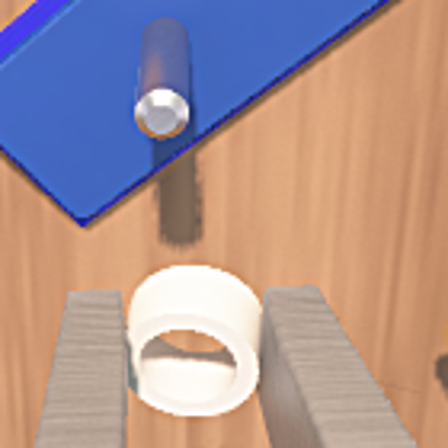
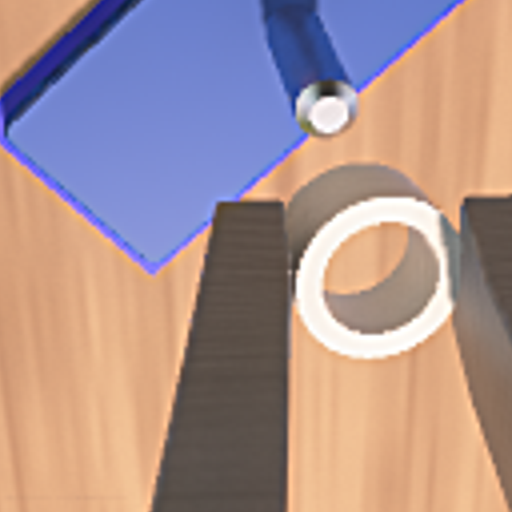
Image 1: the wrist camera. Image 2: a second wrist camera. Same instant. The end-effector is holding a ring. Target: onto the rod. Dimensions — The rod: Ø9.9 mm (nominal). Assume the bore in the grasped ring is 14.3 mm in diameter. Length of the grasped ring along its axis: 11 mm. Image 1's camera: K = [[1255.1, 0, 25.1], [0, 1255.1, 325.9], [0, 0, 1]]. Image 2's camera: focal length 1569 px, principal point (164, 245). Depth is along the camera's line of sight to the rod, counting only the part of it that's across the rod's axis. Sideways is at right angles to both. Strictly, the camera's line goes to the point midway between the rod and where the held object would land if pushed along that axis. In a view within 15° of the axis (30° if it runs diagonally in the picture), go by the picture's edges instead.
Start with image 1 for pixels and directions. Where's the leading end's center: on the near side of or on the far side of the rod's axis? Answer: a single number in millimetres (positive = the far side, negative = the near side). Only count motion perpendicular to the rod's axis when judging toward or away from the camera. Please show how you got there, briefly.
Image 1: leading end at (196, 317), rod at (161, 119)
Image 2: leading end at (352, 240), rod at (329, 114)
Let g be the gap along the axis, d the offset away from image 1's camera, and s the offset to the right in image 1
s ≈ 6.3 mm
In image 1 it looks 29.4 mm out along the axis: 0.46 g + 0.89 d - 0.03 s = 29.4
In image 2 it looks 15.0 mm out along the axis: 0.45 g - 0.84 d - 0.31 s = 15.0
Solving: g = 50.8 mm, d = 7.0 mm
Answer: 7.0

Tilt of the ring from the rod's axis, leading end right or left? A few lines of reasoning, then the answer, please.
Leading end at (196, 317)
10 mm back along its center line: (188, 361)
If it were straight, that would be at (196, 358)
The difference has a component of 8.0 px left
At about 6.93 px/mm, that's 8.0 / 6.93 = 1.2 mm
Its rear end leans asin(1.2 / 10) = 7° that way, so its leading end points right
Answer: right

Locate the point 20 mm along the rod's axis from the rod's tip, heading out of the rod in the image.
(159, 175)

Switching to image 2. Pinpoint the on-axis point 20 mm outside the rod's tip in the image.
(354, 174)

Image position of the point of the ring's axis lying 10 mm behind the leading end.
(378, 275)

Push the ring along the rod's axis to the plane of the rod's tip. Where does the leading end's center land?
(287, 75)

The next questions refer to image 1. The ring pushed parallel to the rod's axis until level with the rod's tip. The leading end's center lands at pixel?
(195, 154)
